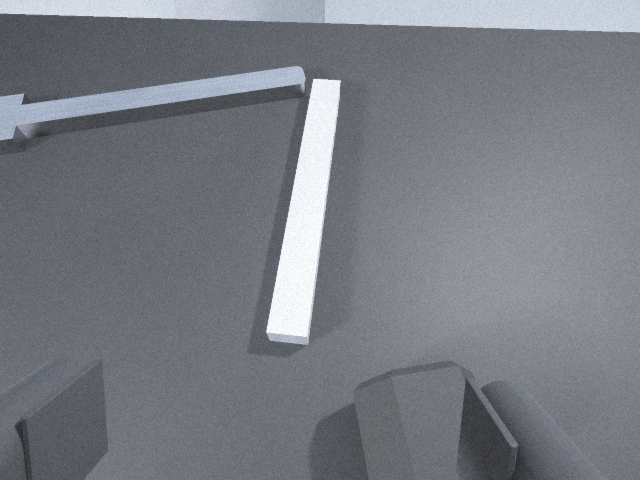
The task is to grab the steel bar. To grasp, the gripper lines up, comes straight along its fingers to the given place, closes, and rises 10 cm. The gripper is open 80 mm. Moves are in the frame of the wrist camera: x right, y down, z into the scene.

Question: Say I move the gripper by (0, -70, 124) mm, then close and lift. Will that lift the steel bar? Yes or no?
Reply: No

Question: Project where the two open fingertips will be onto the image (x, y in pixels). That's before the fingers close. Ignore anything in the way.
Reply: (231, 182) and (377, 187)

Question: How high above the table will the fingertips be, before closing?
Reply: 30 mm
